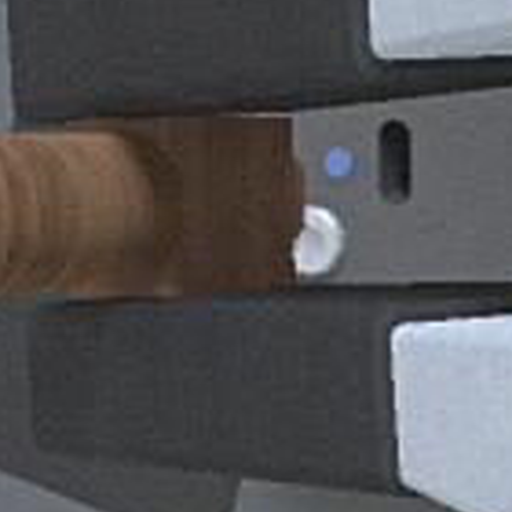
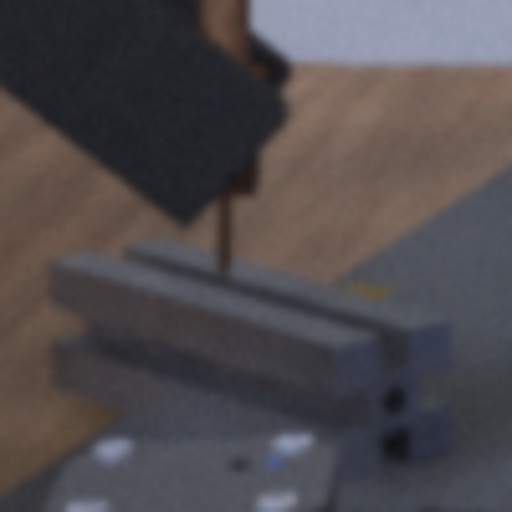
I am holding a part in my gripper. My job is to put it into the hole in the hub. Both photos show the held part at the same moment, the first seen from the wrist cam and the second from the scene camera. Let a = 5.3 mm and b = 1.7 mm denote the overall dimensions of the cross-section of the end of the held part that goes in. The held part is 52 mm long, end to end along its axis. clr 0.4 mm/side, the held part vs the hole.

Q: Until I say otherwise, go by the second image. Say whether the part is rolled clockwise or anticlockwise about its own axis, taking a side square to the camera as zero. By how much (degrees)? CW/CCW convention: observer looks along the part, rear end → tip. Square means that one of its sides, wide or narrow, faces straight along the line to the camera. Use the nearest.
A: Can't tell exactly from this view: probably between 29 degrees clockwise and 25 degrees anticlockwise. A closer look or another angle would help.

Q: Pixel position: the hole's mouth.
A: (240, 464)

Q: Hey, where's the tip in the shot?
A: (225, 269)

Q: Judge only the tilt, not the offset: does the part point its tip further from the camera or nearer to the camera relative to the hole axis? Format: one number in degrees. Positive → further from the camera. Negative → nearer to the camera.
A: 4

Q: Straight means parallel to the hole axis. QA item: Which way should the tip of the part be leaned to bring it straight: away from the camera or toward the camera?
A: The tip should be leaned 4° toward the camera.

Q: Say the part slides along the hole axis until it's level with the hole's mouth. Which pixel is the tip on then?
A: (229, 465)

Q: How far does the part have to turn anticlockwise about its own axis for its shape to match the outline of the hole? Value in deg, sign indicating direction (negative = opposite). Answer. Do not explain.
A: -1

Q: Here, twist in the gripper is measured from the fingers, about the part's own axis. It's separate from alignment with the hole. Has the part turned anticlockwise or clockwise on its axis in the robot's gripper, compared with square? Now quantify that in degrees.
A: 3 degrees clockwise

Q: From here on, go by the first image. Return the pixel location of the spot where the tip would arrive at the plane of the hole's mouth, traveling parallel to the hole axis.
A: (414, 162)

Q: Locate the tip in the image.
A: (295, 197)

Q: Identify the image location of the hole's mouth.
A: (394, 162)

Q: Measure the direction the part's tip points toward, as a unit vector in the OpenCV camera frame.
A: [0.43, 0.02, 0.90]

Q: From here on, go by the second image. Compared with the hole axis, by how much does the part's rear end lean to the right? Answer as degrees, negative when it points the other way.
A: 1

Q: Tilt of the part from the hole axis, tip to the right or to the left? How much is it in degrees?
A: 1 degree left

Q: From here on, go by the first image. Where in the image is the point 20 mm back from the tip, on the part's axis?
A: (169, 205)

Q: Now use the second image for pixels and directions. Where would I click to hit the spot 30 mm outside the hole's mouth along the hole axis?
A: (236, 233)

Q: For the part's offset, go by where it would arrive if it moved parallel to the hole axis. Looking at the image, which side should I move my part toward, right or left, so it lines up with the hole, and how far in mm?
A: Right, 1.4 mm

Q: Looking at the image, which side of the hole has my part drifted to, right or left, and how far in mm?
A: Left, 1.4 mm
